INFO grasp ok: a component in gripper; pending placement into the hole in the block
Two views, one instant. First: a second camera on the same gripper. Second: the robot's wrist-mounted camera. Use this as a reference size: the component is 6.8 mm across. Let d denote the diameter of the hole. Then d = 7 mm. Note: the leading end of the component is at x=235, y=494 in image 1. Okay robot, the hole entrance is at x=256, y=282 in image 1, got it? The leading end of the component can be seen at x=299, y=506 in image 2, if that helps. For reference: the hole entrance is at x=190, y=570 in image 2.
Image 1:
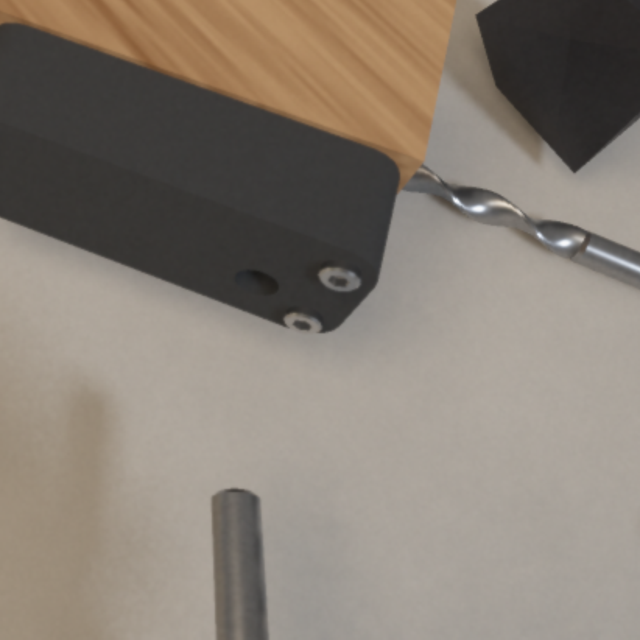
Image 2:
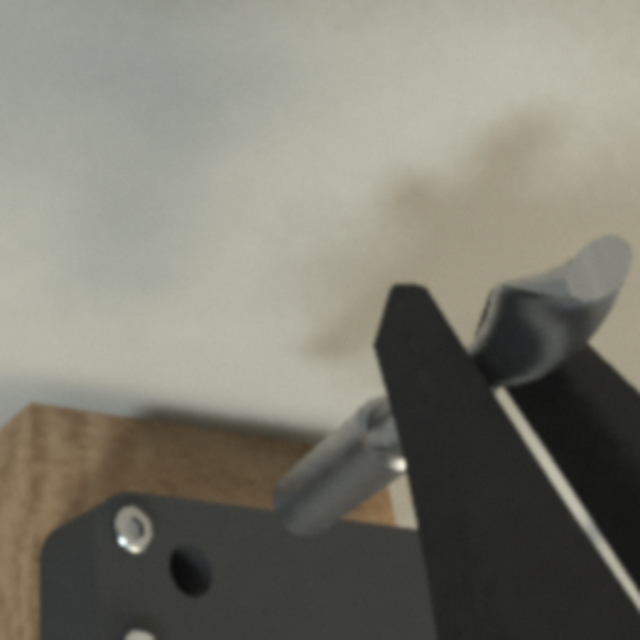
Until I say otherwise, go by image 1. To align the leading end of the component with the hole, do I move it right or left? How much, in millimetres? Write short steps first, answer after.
Leading end at x=235, y=494, hole at x=256, y=282
Gap along the axis ≈ 34.2 mm
Pushed straight in, it lands at x=288, y=295
Its miss has a component of 34.4 px right
Scale that way ≈ 6.55 px/mm
Offset = 34.4 / 6.55 = 5.3 mm
Answer: left, 5.3 mm
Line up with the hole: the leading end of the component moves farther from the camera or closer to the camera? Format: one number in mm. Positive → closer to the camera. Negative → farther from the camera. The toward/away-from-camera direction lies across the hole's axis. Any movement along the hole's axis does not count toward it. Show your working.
Image 1: leading end at x=235, y=494, hole at x=256, y=282
Image 2: leading end at x=299, y=506, hole at x=190, y=570
Let g be the gap along the axis, d the offset away from image 1's camera, and s the offset to the right in image 1
s ≈ 5.3 mm
In image 1 it looks 29.5 mm out along the axis: 0.85 g + 0.53 d - 0.01 s = 29.5
In image 2 it looks -2.0 mm across the axis (down is positive): -0.98 d - 0.19 s = -2.0
Solving: g = 34.1 mm, d = 1.0 mm
Answer: 1.0
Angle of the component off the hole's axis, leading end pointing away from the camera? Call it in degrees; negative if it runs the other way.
-2
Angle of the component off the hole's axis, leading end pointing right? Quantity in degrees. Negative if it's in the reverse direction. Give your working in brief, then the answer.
Leading end at x=235, y=494
10 mm back along its center line: x=238, y=567
If it were straight, that would be at x=217, y=562
The difference has a component of 22.6 px right
At about 7.77 px/mm, that's 22.6 / 7.77 = 2.9 mm
Its back end leans asin(2.9 / 10) = 17° that way, so its leading end points left
Answer: -17
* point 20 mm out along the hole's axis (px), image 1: x=224, y=392
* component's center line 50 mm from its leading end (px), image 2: x=503, y=343
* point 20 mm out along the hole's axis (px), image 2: x=269, y=538
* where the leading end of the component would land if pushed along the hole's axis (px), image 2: x=157, y=566
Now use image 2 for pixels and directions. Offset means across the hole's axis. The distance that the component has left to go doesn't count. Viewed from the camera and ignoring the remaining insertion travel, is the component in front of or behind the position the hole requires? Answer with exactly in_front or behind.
in_front
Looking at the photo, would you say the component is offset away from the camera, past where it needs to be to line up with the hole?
No
